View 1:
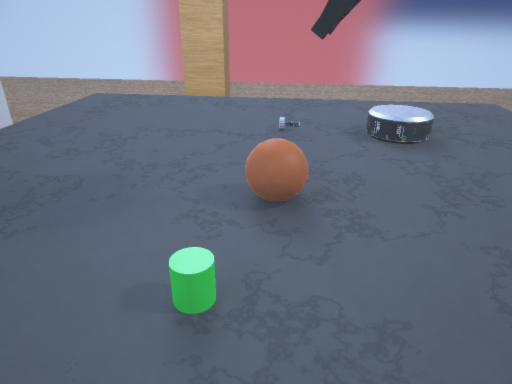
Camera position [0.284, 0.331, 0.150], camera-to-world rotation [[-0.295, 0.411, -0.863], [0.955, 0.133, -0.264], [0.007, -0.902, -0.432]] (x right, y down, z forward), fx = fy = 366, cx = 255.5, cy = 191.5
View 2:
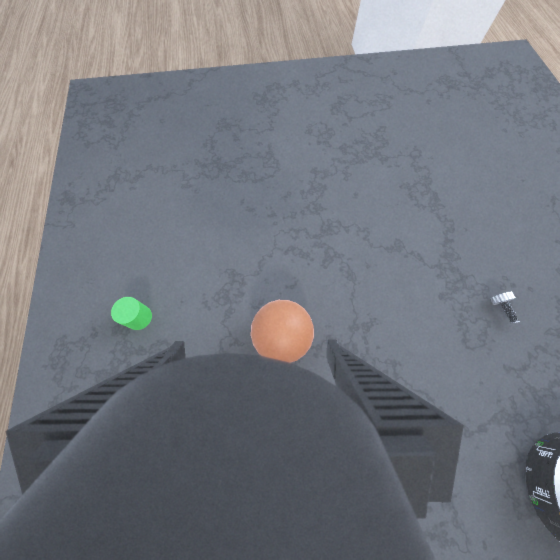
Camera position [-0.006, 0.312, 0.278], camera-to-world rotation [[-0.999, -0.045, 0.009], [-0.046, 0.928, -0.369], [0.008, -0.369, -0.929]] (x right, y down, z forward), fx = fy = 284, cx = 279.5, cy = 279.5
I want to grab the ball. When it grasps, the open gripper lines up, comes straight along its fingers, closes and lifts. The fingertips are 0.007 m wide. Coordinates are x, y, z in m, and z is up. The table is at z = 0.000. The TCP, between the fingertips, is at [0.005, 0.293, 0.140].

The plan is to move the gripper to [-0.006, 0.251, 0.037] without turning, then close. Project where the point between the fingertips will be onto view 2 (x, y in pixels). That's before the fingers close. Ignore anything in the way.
[280, 317]

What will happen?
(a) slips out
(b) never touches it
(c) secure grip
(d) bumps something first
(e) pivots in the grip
c

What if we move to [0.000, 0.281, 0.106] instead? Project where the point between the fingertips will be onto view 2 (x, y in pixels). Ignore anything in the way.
[269, 337]

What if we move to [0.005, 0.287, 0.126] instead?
[258, 341]

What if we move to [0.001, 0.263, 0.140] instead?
[268, 290]

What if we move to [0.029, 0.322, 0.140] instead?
[196, 413]

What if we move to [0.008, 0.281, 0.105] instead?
[257, 337]

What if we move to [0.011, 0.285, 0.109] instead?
[250, 343]

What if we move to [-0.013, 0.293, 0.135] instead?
[292, 352]

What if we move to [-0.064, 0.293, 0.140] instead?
[401, 356]
